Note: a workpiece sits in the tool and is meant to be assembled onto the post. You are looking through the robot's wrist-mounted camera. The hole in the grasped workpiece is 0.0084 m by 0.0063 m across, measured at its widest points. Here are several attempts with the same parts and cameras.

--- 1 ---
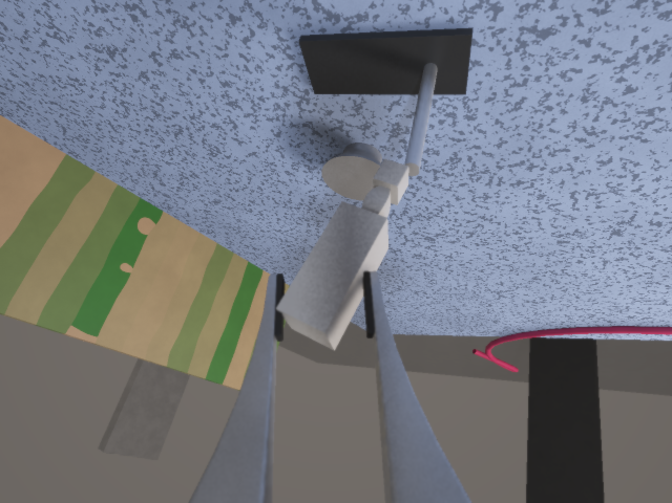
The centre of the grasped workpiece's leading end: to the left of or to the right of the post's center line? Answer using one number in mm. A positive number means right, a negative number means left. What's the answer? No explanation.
-5

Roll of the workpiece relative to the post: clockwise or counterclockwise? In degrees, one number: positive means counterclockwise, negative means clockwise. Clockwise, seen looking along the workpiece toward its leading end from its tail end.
-4

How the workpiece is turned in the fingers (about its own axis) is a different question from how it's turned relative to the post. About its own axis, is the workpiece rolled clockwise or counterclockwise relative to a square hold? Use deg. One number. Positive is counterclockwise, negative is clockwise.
9

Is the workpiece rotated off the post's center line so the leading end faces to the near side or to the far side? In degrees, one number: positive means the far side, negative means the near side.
-1
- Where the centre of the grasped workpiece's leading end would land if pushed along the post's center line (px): [397, 169]

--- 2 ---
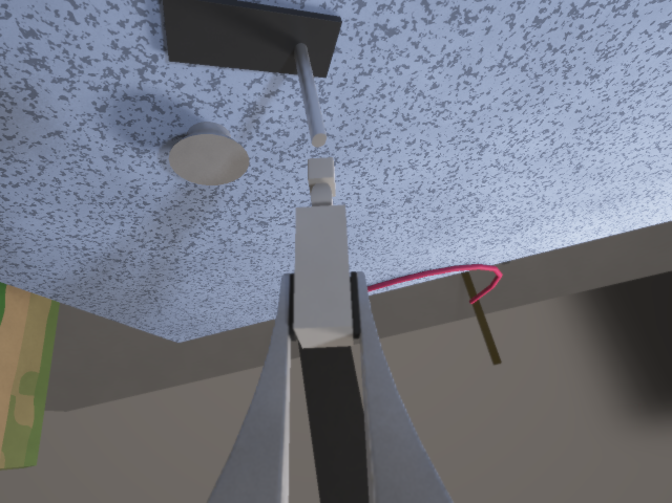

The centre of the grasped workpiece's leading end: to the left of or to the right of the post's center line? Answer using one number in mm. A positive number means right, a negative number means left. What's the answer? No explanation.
-1

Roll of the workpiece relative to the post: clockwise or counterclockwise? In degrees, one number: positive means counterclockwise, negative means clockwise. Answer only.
18

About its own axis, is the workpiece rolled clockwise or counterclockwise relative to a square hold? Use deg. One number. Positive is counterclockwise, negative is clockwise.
3

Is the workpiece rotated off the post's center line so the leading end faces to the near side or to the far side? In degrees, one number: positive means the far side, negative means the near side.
3
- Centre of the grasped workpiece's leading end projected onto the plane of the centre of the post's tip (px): [317, 147]

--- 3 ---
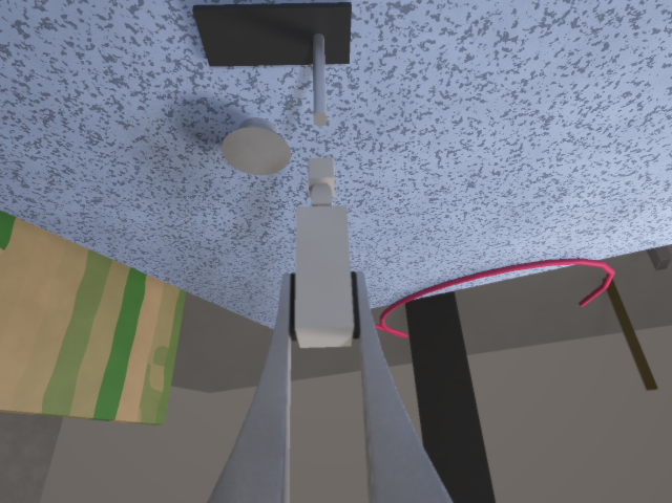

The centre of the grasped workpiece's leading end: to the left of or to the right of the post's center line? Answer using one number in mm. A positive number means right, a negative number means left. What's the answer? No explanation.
0

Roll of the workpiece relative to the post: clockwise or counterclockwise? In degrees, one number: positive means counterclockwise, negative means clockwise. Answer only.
0

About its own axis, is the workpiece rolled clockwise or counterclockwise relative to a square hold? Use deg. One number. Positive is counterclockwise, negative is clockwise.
0

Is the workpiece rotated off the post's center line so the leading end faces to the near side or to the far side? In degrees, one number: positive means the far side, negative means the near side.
0
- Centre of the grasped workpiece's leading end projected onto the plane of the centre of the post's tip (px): [320, 119]

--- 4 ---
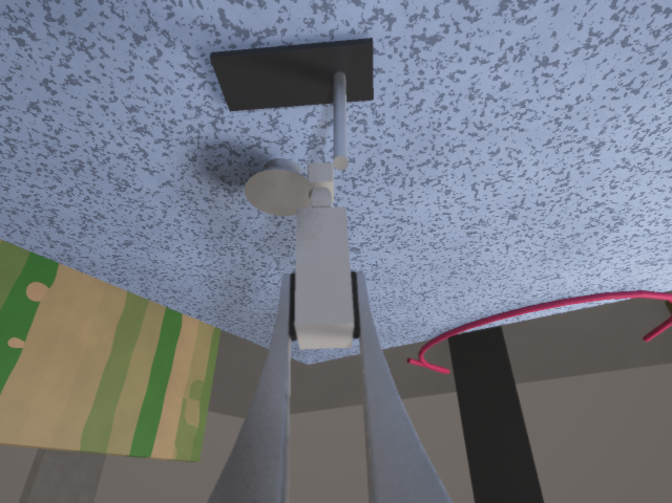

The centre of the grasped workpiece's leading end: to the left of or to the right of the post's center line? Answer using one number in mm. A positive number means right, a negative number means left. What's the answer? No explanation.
-8

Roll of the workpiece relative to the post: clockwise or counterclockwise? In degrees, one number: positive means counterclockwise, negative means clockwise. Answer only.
-5

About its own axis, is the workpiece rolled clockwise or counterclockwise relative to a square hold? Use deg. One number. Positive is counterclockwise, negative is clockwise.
0

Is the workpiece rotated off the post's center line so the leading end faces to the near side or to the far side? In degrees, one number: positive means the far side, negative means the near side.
0
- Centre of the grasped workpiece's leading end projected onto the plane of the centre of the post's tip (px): [320, 169]

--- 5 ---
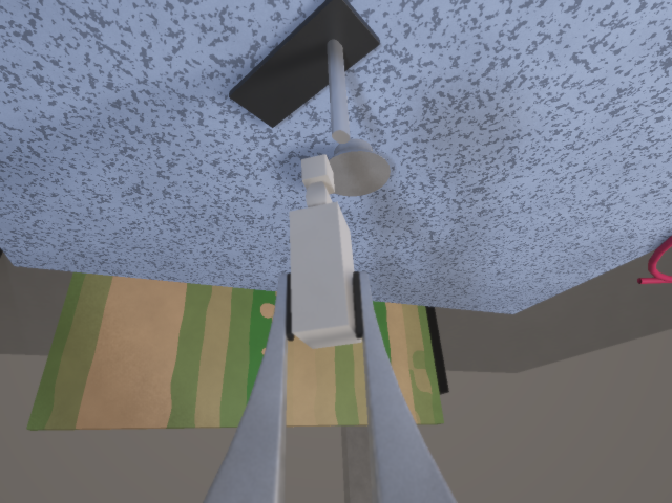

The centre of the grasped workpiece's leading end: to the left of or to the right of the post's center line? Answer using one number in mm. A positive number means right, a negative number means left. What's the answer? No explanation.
-10

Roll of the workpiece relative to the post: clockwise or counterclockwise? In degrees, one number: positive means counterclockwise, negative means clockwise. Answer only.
-27

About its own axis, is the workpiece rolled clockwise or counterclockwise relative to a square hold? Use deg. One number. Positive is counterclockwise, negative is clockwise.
14

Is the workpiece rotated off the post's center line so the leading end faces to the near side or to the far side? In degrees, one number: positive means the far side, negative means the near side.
-1
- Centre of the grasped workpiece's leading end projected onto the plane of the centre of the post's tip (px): [317, 152]

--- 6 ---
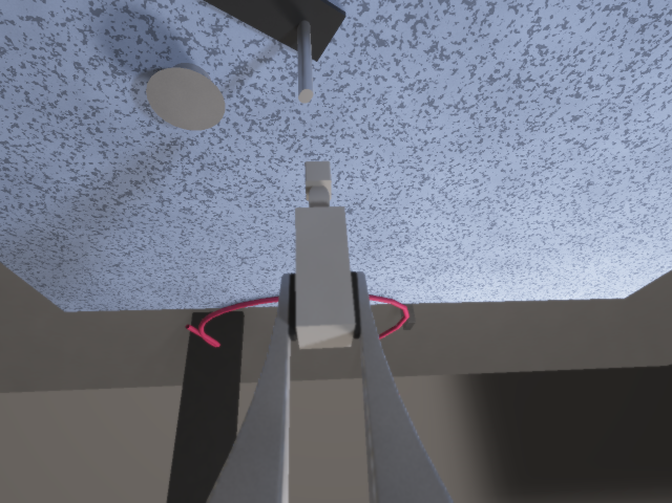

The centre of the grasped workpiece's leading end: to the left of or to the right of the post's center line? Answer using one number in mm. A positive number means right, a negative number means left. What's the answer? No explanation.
4

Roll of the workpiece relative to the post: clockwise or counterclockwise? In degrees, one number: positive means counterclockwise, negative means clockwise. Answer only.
31

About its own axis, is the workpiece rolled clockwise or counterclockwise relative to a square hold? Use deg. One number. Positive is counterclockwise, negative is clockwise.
-1

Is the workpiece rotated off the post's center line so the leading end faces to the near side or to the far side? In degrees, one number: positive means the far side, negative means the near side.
0
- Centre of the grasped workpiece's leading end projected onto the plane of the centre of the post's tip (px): [314, 102]

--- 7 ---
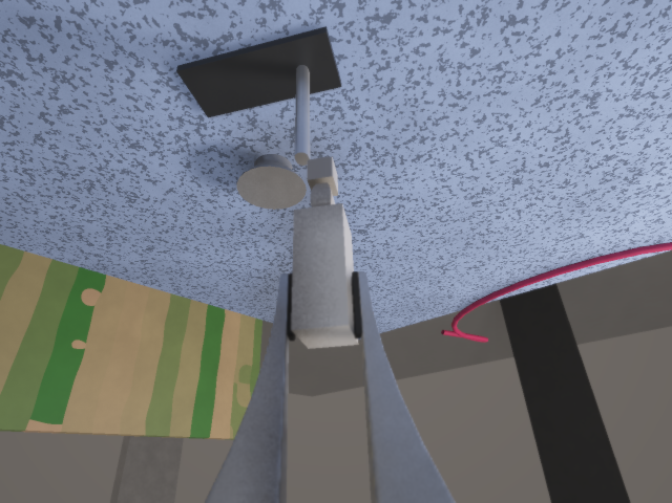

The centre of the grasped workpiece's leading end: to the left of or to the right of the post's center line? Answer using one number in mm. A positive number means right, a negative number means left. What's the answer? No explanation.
8

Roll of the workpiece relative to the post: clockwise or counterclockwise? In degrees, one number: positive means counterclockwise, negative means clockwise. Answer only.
-3

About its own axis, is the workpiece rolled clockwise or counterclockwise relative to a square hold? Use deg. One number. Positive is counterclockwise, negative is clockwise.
11

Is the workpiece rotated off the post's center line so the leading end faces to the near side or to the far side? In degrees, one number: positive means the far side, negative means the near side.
0
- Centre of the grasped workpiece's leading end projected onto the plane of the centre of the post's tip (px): [322, 154]
